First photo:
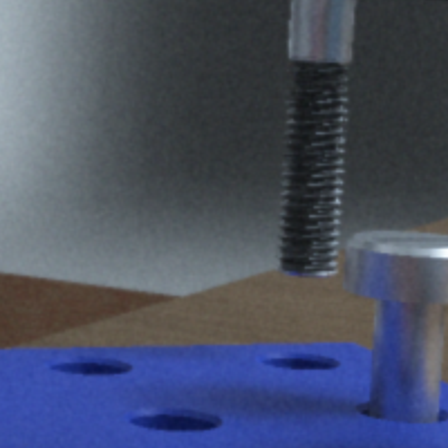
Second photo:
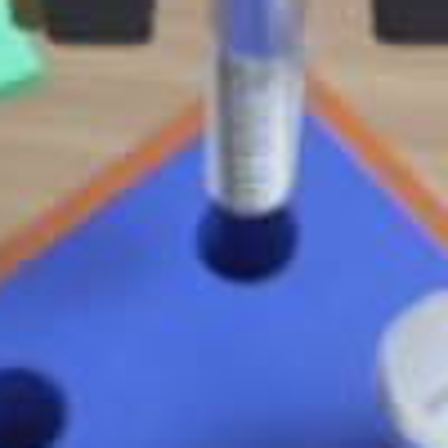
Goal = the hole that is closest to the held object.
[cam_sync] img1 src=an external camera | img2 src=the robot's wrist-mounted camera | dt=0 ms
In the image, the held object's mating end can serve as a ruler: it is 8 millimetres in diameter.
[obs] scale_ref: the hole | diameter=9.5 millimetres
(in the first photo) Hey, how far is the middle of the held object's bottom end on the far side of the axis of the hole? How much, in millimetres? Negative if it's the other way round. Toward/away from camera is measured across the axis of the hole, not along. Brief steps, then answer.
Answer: The first photo: leading end at [306, 272], hole at [298, 361]
The second photo: leading end at [248, 175], hole at [243, 235]
Let g be the gap along the axis, d the offset away from the first photo's camera, and s the offset to the right in the first photo
s ≈ 0.3 mm
In the first photo it looks 11.0 mm out along the axis: 0.98 g + 0.19 d = 11.0
In the second photo it looks 5.3 mm out along the axis: 0.43 g + 0.86 d + 0.27 s = 5.3
Solving: g = 11.1 mm, d = 0.5 mm
Answer: 0.5
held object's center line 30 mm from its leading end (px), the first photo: [321, 32]
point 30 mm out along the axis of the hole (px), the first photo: [313, 122]
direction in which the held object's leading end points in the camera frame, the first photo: [-0.06, 1.00, 0.07]
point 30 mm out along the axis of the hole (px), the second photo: [252, 74]
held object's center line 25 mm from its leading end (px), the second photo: [256, 26]
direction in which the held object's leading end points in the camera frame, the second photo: [0.00, 0.36, 0.93]
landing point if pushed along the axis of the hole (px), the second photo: [245, 229]
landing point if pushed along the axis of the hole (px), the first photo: [300, 360]
